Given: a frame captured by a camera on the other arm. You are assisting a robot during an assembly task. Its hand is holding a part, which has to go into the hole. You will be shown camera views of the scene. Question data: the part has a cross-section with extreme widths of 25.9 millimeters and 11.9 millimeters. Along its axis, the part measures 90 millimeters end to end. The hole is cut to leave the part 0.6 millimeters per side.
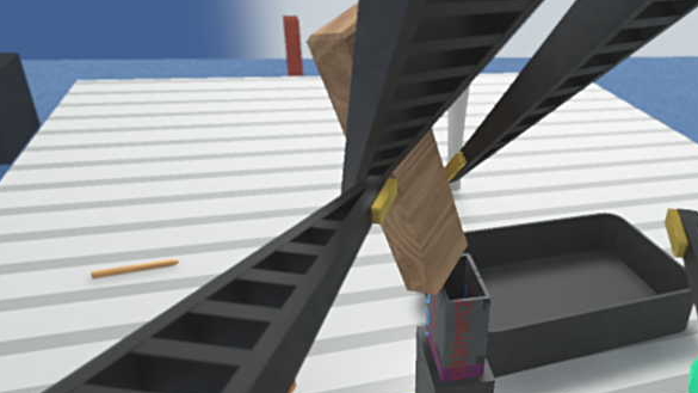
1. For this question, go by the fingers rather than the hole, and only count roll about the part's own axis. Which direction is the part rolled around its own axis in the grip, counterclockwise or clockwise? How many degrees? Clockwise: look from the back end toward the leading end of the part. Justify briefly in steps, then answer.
Across its leading end, its midline runs from [427, 268] to [450, 271]
Square in the fingers, that would run from [430, 264] to [447, 274]
So it's rolled about 24° counterclockwise
Answer: Counterclockwise, 24°

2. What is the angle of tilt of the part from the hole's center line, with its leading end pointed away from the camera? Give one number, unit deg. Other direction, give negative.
8

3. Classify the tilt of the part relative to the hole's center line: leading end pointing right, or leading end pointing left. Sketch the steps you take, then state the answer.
Leading end at [439, 269]
50 mm back along its center line: [396, 148]
If it were straight, that would be at [444, 135]
The difference has a component of 46.5 px left
At about 3.26 px/mm, that's 46.5 / 3.26 = 14.3 mm
Its back end leans asin(14.3 / 50) = 17° that way, so its leading end points right
Answer: Right

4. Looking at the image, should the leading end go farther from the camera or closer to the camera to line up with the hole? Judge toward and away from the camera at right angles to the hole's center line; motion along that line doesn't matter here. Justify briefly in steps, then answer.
Leading end at [439, 269], hole at [458, 276]
Gap along the axis ≈ 5.0 mm
Pushed straight in, it lands at [438, 281]
Its miss has a component of 5.7 px closer to the camera
Scale that way ≈ 1.56 px/mm
Offset = 5.7 / 1.56 = 3.7 mm
Answer: Farther

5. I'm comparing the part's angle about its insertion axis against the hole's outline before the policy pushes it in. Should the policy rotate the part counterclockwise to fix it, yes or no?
Yes.

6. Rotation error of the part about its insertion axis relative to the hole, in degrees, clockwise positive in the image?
+39
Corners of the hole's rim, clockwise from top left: [432, 258], [466, 255], [486, 296], [449, 300]
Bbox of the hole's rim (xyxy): [432, 255, 486, 300]
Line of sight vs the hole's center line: 56°
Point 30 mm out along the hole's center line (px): [462, 203]
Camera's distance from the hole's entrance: 21.7 cm
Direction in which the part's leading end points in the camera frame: [0.20, 0.78, 0.60]
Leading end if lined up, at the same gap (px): [459, 265]
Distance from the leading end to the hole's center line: 8.0 mm
